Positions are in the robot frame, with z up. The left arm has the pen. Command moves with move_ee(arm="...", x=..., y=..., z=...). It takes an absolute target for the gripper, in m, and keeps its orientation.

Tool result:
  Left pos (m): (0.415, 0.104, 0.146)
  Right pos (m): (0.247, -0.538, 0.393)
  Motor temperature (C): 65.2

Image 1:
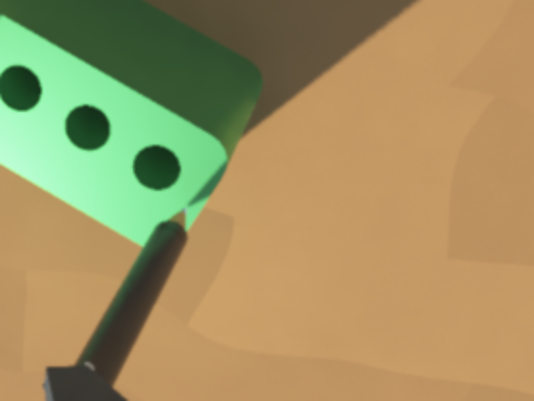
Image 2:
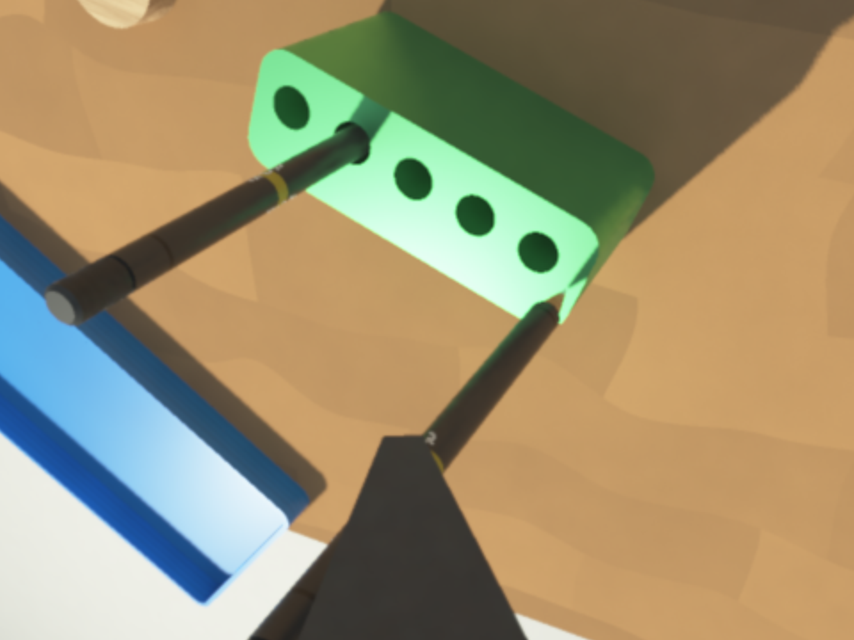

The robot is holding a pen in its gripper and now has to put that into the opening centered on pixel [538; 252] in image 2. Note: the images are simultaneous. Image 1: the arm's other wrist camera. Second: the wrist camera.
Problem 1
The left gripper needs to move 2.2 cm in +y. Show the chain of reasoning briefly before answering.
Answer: Now at (0.415, 0.104, 0.146)
Move by (0.000, 0.022, 0.000)
x: 0.415 + 0.000 = 0.415
y: 0.104 + 0.022 = 0.126
z: 0.146 + 0.000 = 0.146
Answer: move_ee(arm="left", x=0.415, y=0.126, z=0.146)
